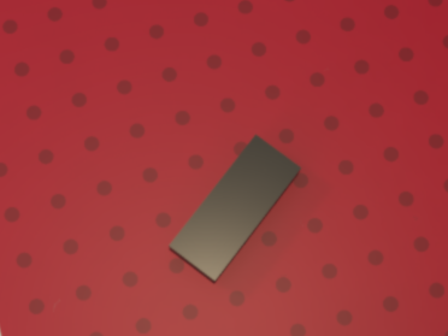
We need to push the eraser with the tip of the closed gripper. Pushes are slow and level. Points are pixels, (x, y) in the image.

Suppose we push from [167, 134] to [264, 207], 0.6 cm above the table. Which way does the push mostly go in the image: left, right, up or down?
right

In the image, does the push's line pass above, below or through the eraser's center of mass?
Above it

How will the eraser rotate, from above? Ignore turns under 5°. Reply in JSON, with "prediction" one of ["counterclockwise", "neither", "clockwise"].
{"prediction": "clockwise"}
